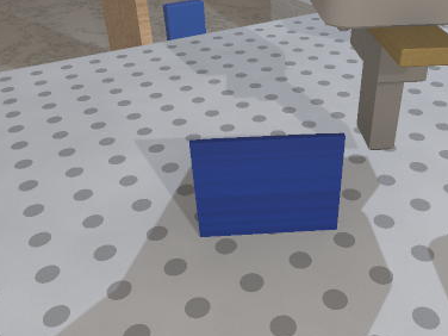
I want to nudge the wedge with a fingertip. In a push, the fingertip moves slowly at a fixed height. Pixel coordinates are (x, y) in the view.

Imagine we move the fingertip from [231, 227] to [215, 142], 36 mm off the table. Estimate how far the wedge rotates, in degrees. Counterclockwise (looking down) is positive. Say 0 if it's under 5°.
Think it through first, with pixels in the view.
In the view, it goes mostly up.
The center of mass is at [264, 166]. Projected to the push's height, it's at [263, 120].
The push's line passes left of the center of mass.
Pushing up, left of the center of mass, turns it clockwise.
Answer: -20
